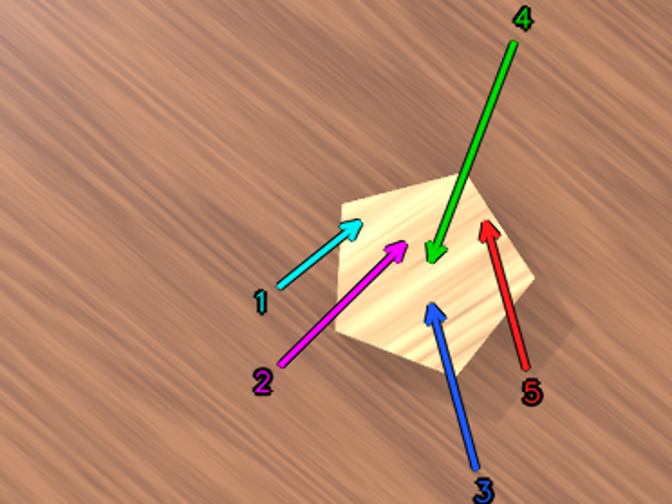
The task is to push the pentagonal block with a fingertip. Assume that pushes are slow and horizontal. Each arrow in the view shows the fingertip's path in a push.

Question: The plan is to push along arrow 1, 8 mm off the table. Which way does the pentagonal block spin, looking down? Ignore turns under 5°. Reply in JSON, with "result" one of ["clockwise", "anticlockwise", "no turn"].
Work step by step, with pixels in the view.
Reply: The push goes from [279, 286] to [358, 223].
In the view, it goes mostly right.
The center of mass is at [424, 273].
The push's line passes above the center of mass.
Pushing right, above the center of mass, turns it clockwise.
Answer: {"result": "clockwise"}
